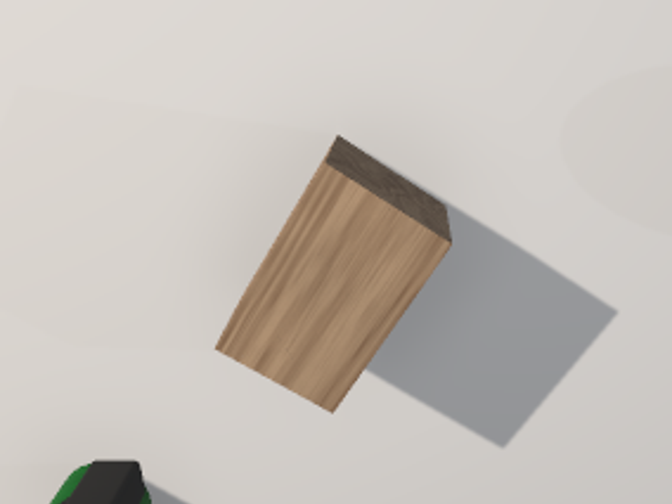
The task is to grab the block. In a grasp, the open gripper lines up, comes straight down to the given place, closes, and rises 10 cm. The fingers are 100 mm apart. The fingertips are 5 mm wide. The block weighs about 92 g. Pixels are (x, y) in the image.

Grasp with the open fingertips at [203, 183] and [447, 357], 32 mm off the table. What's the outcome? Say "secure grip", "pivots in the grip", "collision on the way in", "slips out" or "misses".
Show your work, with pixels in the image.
Way in: clear.
The fingers overlap it by 14 mm from their tips.
Width at the pads: 46 mm
Once gripped, the pads press on it about 5° from head-on.
Weight: about 92 g
Center of mass: [335, 273], 2 mm horizontally from the middle of where it's gripped
The pads can hold that.
Answer: secure grip
